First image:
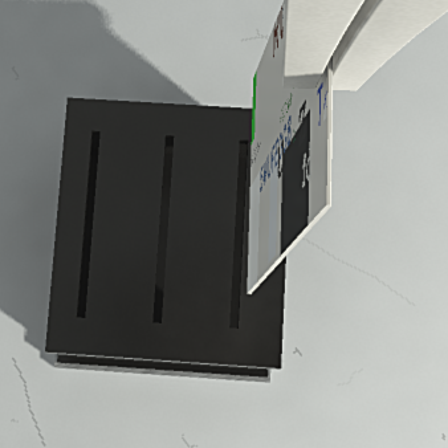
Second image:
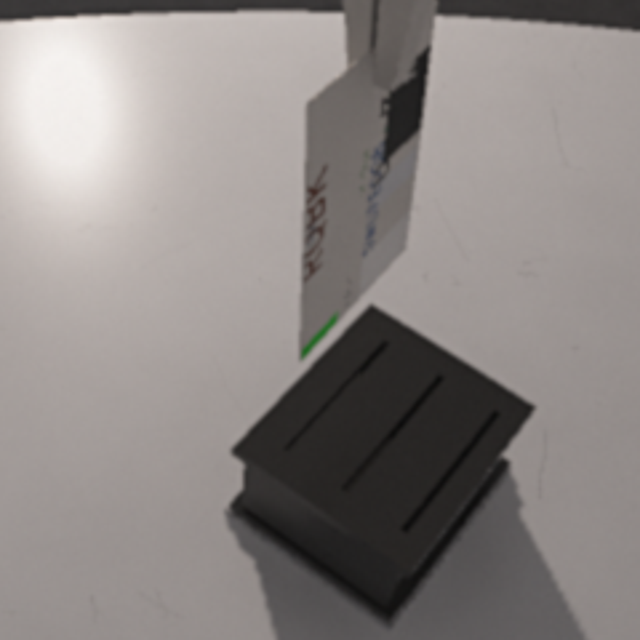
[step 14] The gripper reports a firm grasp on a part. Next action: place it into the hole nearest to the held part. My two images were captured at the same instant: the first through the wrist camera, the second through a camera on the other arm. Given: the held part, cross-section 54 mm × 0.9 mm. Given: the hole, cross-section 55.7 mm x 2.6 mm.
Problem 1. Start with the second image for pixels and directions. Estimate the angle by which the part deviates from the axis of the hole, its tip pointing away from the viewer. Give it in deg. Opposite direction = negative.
-1

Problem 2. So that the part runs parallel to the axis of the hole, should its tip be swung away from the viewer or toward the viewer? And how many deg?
Away, 1°

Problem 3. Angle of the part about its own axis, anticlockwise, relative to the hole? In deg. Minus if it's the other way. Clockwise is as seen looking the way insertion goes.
+1

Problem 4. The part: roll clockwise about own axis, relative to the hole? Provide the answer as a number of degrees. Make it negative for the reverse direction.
-1

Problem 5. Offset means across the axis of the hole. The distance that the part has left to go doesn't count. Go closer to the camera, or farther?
Farther.

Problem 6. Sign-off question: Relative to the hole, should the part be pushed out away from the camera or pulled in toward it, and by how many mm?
Out away from the camera, 1.7 mm
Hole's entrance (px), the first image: (239, 232)
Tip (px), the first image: (252, 183)
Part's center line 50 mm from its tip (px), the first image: (289, 115)
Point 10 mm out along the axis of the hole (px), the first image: (241, 224)
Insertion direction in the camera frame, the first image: [0.03, 0.19, 0.98]
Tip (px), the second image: (355, 302)
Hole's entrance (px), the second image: (339, 394)
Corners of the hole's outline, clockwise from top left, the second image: (384, 339), (390, 343), (289, 453), (283, 449)
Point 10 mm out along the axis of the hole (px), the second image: (342, 375)
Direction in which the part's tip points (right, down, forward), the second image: [0.06, 0.53, 0.85]
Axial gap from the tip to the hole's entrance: 0.0472 m
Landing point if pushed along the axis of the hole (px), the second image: (338, 398)
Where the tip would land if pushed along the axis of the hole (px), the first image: (236, 226)

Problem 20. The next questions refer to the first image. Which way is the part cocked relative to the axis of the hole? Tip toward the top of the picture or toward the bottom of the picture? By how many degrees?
0°
